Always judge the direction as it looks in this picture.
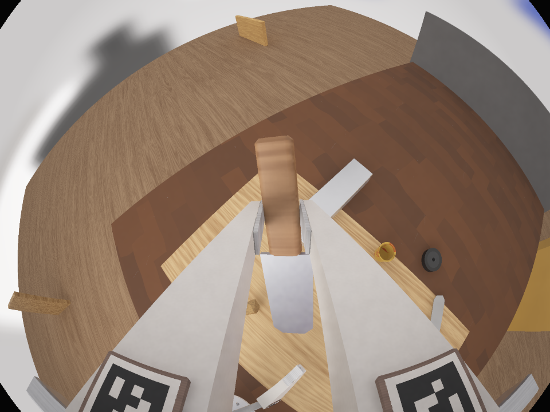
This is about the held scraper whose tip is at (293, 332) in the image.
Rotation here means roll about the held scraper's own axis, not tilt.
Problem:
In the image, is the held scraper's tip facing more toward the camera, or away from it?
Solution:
away
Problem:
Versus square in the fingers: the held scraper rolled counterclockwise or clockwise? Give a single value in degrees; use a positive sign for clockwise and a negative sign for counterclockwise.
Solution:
9.0
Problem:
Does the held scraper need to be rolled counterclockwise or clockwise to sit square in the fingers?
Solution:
counterclockwise
